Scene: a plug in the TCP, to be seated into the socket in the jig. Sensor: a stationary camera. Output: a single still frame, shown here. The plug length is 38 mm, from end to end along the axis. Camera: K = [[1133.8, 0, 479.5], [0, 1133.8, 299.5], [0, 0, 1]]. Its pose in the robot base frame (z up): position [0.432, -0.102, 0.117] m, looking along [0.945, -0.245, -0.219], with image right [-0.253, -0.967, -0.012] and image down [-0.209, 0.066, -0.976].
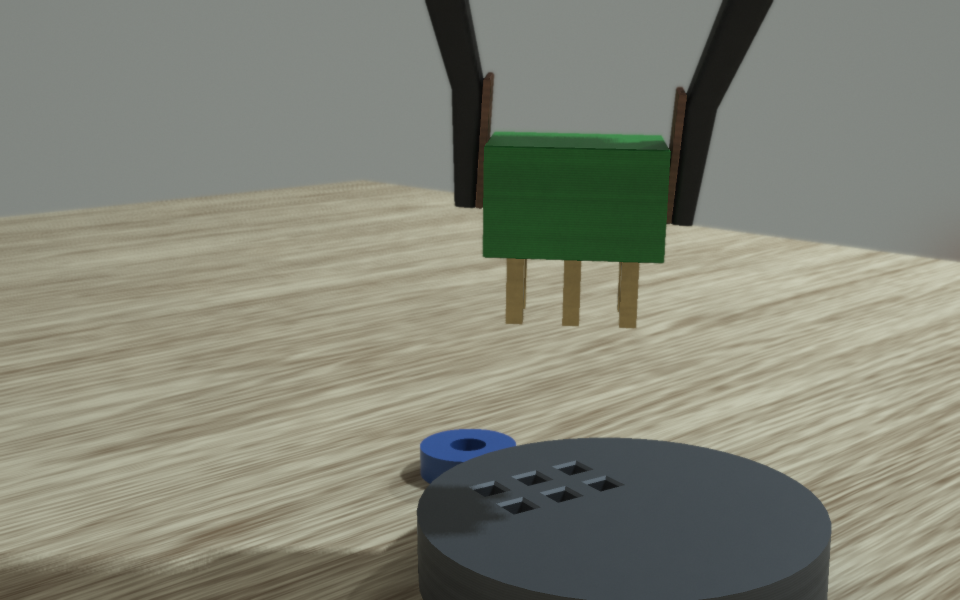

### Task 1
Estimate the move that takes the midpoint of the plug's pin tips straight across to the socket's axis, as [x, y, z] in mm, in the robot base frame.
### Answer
[10.1, 2.2, 0.0]
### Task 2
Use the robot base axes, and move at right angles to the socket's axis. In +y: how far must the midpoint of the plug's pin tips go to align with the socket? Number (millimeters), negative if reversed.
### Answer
2.2
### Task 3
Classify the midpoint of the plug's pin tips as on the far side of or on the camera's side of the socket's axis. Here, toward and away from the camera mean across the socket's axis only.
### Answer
camera's side
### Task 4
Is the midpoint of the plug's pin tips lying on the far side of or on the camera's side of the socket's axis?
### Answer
camera's side
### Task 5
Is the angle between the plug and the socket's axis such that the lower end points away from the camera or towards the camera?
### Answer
away
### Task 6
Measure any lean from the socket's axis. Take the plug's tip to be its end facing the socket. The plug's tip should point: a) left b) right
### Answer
b
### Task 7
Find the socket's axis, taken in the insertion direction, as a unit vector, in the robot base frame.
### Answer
[0.00, 0.00, -1.00]
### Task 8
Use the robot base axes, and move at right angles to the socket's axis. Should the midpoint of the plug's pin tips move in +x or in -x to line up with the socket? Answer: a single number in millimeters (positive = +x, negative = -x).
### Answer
10.1
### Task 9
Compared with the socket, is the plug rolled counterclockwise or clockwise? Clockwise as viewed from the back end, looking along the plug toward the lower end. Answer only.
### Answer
clockwise
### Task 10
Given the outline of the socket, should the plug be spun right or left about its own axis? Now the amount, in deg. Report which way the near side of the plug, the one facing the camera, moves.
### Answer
right, 37°
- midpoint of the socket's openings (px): [546, 485]
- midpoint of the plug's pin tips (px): [570, 316]
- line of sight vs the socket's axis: 68°
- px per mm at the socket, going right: 4.3
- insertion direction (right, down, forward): [0.01, 0.98, 0.22]
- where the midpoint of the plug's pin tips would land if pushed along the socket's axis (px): [569, 501]
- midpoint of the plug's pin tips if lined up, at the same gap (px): [547, 306]
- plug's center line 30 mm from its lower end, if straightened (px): [571, 178]
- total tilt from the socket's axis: 3°
